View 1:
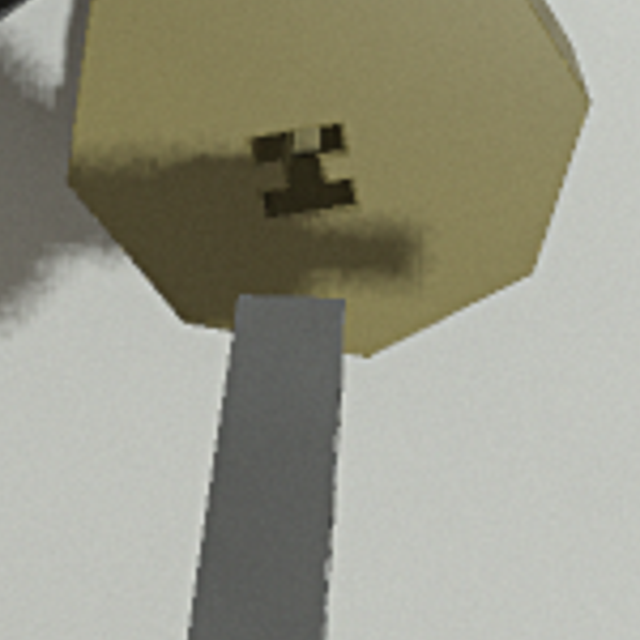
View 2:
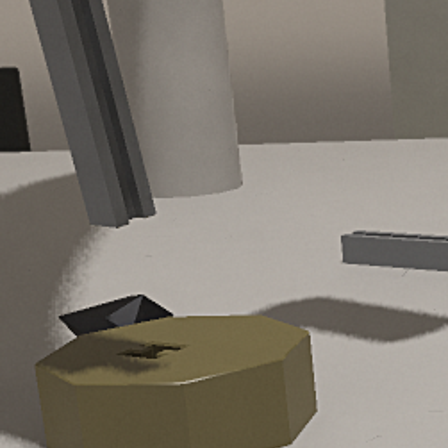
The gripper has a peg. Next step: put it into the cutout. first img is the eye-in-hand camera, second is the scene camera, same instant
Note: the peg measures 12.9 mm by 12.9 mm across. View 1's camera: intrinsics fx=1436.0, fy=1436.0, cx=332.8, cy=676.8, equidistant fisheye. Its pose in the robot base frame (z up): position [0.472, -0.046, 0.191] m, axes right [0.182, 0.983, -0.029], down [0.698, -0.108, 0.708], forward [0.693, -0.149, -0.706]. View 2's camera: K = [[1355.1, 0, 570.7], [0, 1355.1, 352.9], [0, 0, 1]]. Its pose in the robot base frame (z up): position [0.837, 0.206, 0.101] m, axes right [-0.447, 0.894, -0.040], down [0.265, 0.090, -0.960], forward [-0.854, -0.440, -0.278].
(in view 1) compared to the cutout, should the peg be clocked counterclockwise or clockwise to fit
counterclockwise

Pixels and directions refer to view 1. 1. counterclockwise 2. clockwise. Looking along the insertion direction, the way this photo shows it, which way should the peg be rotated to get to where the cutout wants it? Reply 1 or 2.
1

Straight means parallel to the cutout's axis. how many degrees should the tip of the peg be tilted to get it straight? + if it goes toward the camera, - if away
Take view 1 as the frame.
-8°

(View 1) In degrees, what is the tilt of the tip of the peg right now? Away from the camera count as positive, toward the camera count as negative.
-8°

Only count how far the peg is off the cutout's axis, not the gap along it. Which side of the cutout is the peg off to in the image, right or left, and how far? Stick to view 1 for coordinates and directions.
Right, 0.9 mm

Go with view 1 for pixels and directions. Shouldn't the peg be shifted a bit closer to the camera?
Yes

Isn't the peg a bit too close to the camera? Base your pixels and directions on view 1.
No
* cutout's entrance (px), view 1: (302, 173)
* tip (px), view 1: (292, 336)
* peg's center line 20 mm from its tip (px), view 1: (280, 446)
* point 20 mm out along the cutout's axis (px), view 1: (295, 236)
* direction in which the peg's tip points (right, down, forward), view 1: [0.05, -0.79, 0.61]
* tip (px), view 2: (123, 219)
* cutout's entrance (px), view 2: (153, 349)
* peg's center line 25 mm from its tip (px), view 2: (100, 131)
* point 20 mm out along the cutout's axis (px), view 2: (144, 282)
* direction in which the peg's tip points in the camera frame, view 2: [0.13, 0.92, 0.36]
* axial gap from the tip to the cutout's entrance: 3.86 cm
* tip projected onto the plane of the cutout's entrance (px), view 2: (141, 353)
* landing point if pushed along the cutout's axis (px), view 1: (306, 200)

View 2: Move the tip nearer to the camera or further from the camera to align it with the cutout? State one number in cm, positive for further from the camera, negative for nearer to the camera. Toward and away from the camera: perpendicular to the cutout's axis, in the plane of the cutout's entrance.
0.29
